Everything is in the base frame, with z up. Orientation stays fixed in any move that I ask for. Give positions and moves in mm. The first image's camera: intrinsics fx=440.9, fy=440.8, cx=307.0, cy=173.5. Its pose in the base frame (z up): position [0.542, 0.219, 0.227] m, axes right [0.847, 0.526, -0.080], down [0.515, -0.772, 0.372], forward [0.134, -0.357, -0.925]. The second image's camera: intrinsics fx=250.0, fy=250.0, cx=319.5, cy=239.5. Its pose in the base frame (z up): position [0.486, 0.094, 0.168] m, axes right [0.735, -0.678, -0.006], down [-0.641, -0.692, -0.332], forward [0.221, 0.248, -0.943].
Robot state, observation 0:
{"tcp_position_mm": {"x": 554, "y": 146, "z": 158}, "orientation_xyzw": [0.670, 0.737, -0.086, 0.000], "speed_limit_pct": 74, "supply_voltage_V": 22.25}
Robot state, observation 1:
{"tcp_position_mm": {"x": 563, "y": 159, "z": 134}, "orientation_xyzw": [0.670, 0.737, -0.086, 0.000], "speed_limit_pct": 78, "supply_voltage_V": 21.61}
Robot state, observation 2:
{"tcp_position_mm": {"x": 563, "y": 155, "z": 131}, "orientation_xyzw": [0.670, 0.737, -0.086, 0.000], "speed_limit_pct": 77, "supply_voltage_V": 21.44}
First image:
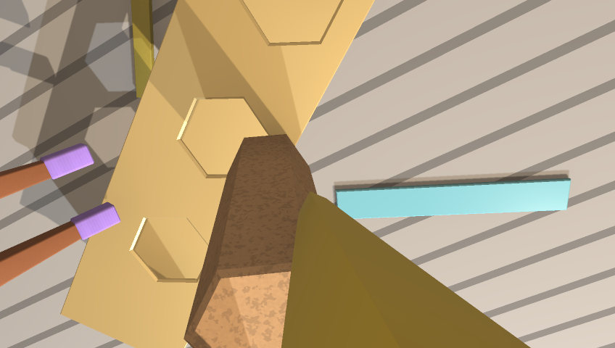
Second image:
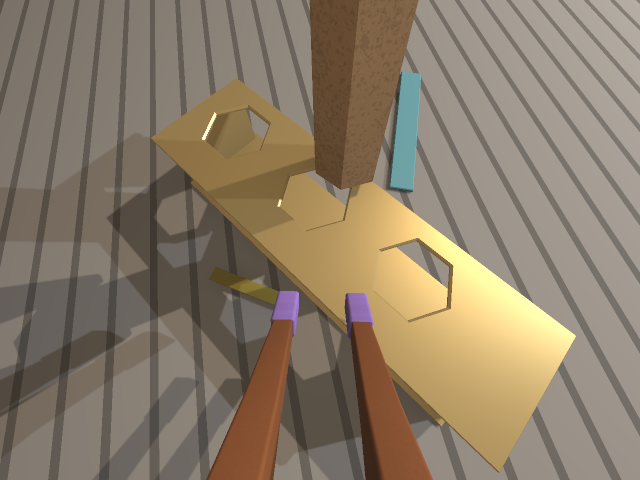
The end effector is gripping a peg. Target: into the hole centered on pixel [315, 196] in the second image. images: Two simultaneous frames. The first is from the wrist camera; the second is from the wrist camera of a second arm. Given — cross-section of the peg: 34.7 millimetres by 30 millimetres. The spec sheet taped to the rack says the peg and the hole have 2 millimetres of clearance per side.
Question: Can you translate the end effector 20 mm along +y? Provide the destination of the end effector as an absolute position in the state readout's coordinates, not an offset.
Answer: {"x": 563, "y": 175, "z": 131}
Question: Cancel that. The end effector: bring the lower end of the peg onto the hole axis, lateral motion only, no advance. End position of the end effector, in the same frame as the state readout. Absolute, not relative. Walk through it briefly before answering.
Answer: Now at {"x": 563, "y": 155, "z": 131}
Move by {"x": -23, "y": 0, "z": 0}
x: 563 - 23 = 540
y: 155 + 0 = 155
z: 131 + 0 = 131
Answer: {"x": 540, "y": 155, "z": 131}
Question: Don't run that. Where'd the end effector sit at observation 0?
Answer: {"x": 554, "y": 146, "z": 158}
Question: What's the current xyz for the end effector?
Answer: {"x": 563, "y": 155, "z": 131}
